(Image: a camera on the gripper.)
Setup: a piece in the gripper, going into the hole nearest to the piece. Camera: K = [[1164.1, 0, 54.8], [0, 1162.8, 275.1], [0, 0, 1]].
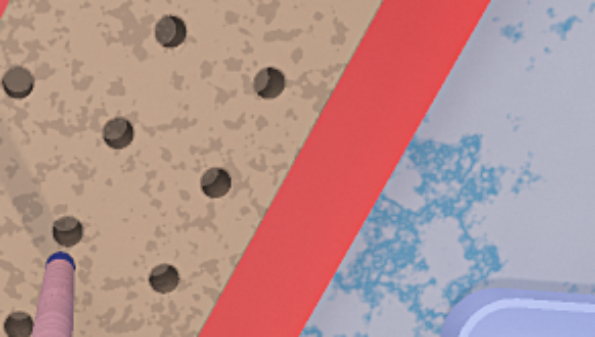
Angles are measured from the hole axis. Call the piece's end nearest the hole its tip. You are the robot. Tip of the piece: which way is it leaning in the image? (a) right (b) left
a
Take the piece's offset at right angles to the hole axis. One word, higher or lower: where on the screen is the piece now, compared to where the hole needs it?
lower
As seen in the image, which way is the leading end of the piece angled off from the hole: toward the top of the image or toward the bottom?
bottom
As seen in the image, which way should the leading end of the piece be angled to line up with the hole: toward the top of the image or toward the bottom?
top
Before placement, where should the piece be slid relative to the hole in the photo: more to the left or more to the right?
It should be slid more to the right.
